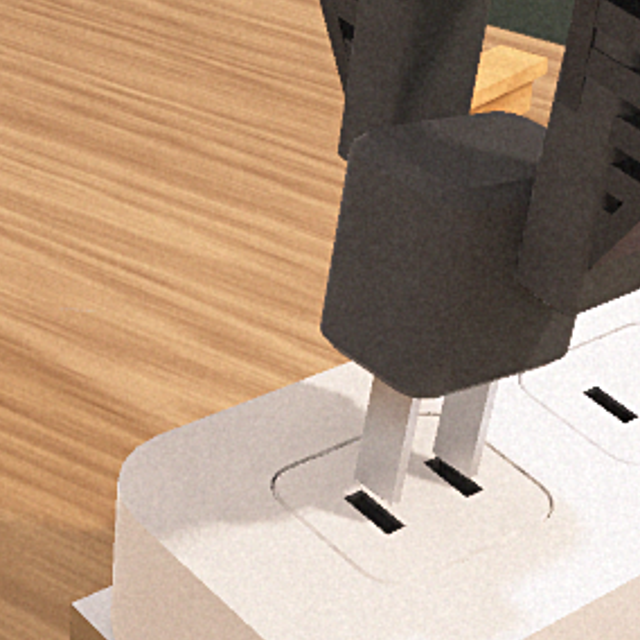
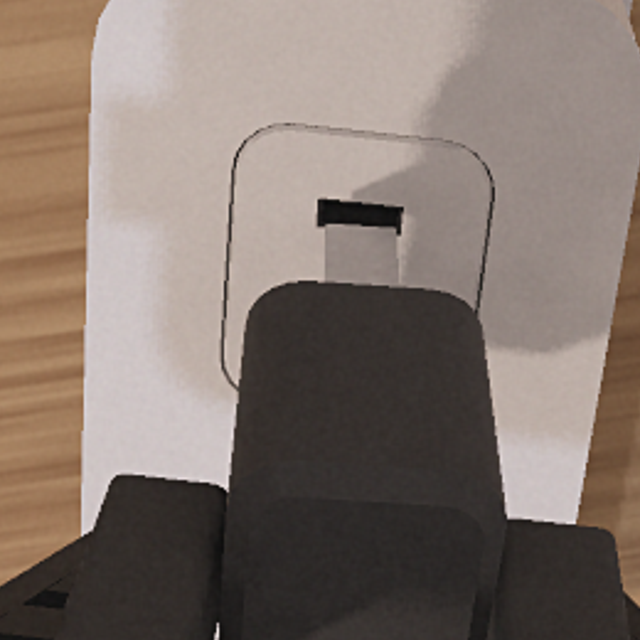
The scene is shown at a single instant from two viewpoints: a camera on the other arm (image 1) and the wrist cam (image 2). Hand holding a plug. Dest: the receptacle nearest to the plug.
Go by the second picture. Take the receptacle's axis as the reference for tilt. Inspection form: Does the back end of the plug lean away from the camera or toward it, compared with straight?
The back end leans 6.1° away from the camera.

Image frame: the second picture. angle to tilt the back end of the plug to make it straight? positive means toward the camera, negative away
+6.1°

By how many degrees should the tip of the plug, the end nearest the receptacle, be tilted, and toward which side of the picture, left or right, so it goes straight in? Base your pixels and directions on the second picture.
4.7° to the right
